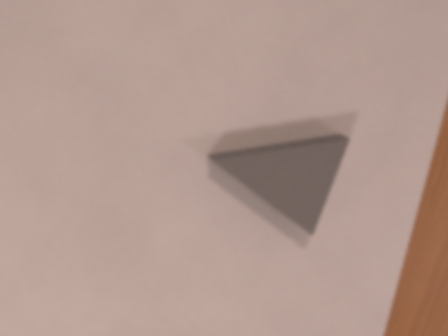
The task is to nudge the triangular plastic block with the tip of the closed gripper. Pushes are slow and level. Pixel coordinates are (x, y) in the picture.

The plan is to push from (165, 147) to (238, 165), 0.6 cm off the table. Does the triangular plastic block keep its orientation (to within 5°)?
Yes.
